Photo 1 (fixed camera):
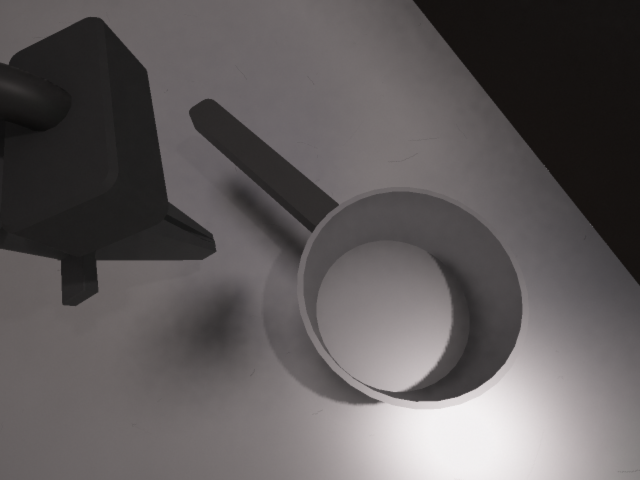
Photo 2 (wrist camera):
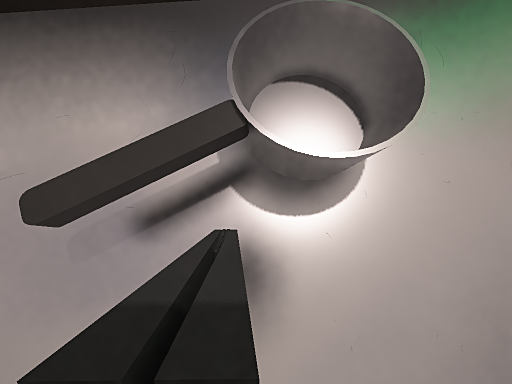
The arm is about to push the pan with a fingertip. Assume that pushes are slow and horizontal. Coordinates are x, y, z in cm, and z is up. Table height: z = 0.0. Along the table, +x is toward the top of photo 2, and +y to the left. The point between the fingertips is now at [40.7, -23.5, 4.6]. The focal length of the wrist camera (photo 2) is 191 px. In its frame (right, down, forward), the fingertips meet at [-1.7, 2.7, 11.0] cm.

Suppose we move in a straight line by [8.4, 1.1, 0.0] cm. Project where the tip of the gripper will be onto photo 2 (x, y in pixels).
[215, 114]

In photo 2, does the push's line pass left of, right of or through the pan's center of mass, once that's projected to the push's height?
Left of it

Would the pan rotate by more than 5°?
Yes
